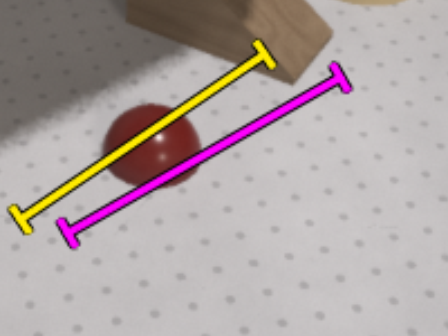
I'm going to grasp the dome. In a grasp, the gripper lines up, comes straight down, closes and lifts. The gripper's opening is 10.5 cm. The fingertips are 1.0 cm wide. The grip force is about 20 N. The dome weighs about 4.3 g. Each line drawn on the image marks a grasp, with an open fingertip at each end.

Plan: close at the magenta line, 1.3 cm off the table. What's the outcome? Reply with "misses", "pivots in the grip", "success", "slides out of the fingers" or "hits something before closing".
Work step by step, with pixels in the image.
Open fingertips: (67, 233) and (340, 77)
Way in: clear.
Between the pads: nothing. They close 0.8 cm to the side of it.
Answer: misses
